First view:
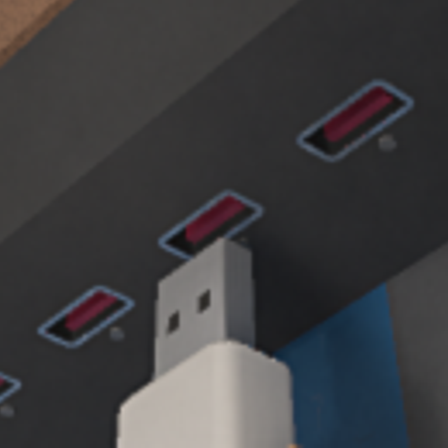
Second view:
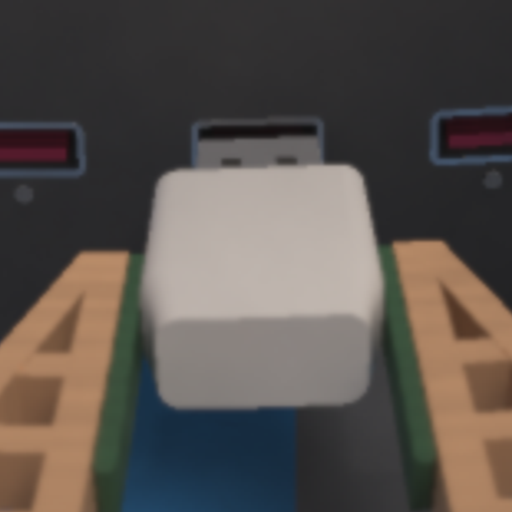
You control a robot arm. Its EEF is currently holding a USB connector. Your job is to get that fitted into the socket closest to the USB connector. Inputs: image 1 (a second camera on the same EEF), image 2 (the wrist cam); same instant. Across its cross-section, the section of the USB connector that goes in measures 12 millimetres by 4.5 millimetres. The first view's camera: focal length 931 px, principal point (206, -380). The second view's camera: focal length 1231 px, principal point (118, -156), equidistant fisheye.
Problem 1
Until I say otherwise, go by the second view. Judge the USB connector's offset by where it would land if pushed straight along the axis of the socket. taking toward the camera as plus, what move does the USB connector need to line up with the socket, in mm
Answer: -1.0 mm
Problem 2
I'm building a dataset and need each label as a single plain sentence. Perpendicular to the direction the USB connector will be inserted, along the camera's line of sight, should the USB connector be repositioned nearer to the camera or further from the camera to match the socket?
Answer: It should be repositioned further from the camera.
